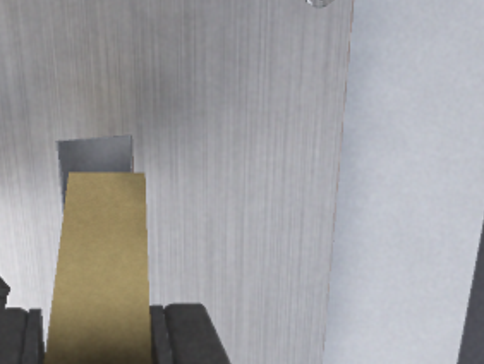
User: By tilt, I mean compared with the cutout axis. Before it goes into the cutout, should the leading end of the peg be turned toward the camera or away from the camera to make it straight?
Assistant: away
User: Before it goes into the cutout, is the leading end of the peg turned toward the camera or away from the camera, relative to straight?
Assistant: toward
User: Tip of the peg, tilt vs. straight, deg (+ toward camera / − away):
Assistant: 8°
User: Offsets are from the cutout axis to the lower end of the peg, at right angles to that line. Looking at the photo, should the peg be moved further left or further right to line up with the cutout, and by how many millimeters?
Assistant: Further left, 1.5 mm
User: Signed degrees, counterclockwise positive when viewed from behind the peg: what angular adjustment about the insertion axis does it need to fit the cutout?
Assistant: +3
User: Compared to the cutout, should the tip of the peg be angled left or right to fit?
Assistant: Left.
